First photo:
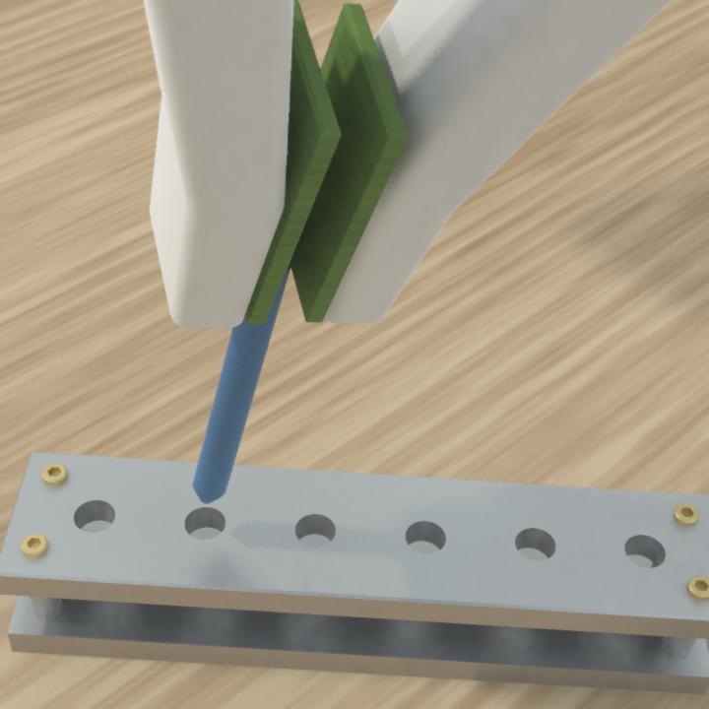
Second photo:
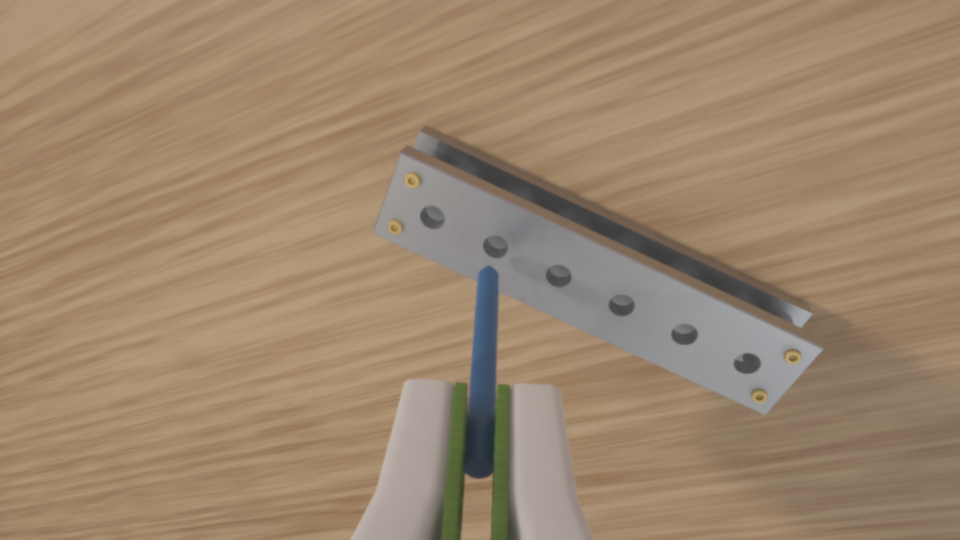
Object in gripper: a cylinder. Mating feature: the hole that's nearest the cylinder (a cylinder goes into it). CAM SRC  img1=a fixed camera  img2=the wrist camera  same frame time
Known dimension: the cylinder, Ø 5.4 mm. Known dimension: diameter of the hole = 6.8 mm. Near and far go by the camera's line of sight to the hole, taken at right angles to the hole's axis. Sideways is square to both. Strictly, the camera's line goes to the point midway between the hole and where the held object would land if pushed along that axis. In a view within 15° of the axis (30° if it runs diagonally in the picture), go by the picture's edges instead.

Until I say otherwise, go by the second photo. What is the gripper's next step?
Swing the cylinder's back end 11° left, pivoting on its tip. Move the cylinder 0.7 mm left and 1.8 mm to the near side. Then guide it straight in.
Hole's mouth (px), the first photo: (205, 523)
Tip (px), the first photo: (206, 498)
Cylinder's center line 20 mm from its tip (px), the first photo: (228, 417)
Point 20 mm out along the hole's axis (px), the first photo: (200, 442)
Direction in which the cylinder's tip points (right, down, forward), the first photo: [-0.25, 0.68, 0.69]
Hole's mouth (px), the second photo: (495, 246)
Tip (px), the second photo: (488, 269)
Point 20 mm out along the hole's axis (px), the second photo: (478, 285)
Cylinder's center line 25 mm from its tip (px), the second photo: (485, 332)
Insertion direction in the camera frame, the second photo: [0.22, -0.48, 0.85]
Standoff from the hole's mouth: 8.7 mm
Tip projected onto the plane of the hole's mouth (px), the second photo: (495, 253)
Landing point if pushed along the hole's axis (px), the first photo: (208, 531)
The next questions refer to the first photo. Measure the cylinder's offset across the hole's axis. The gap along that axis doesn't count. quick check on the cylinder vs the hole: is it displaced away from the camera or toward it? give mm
toward the camera, 1.8 mm
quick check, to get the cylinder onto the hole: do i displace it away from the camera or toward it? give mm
away from the camera, 1.8 mm
